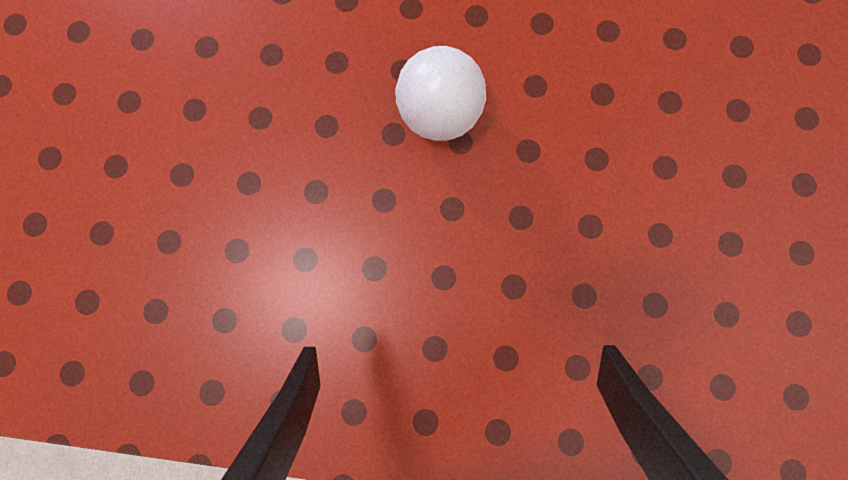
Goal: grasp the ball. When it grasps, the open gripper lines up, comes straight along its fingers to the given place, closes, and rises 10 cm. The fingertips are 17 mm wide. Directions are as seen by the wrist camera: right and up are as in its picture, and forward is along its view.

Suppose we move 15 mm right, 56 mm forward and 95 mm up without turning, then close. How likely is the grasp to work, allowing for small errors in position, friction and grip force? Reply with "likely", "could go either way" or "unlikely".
could go either way

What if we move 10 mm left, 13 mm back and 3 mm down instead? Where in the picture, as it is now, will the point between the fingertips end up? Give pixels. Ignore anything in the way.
[431, 387]

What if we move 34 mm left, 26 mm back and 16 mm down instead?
[345, 448]

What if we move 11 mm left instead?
[425, 366]

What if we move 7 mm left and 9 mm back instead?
[438, 374]
